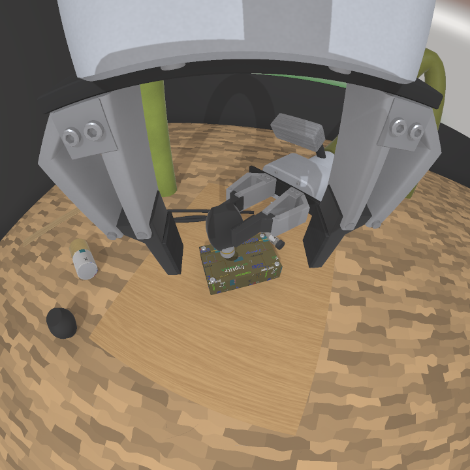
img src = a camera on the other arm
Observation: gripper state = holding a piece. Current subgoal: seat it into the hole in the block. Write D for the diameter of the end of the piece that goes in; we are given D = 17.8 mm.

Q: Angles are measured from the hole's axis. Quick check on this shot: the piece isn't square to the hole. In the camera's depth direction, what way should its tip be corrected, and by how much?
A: Toward the camera, 5°
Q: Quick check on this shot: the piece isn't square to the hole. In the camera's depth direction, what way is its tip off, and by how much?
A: Away from the camera, 5°
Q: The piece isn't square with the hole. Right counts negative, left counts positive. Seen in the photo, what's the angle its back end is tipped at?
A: 3°
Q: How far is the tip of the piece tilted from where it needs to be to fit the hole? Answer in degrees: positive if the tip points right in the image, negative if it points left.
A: +3°
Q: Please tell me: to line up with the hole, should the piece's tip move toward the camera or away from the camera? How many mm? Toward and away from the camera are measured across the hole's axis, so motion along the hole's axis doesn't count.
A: away, 8 mm
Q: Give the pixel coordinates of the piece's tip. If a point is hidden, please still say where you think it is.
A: (227, 252)
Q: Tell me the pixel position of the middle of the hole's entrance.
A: (231, 254)
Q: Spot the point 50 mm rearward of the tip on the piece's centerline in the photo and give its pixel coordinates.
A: (224, 225)
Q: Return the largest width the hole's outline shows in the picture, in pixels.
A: 14 px
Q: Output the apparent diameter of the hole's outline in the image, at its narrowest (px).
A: 11 px
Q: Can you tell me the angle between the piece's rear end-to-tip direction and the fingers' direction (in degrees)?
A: 95°
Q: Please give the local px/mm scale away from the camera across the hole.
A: 0.6
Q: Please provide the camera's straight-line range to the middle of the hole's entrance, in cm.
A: 29.2 cm
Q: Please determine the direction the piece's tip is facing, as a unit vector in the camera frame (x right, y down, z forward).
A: [0.03, 0.63, 0.78]
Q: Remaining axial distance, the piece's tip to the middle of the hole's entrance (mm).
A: 14 mm
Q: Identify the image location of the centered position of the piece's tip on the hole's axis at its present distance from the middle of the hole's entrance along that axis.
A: (231, 247)
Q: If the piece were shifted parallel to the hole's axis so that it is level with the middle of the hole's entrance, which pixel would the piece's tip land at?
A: (227, 259)
